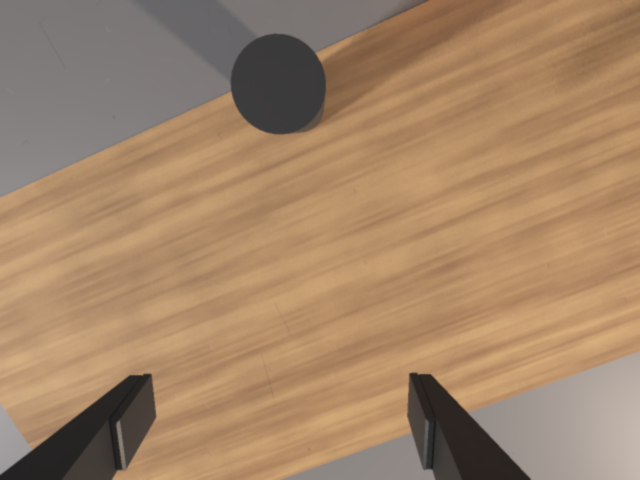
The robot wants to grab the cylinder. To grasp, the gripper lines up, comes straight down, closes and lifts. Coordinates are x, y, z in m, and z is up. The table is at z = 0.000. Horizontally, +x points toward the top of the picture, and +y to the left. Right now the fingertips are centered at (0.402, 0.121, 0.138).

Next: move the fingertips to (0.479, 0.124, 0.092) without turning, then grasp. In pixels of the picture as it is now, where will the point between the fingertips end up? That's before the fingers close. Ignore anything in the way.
(280, 75)

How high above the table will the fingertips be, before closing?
0.092 m

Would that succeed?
Yes

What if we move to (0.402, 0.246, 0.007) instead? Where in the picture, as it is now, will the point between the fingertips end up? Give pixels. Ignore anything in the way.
(67, 249)

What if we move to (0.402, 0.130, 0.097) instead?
(265, 321)
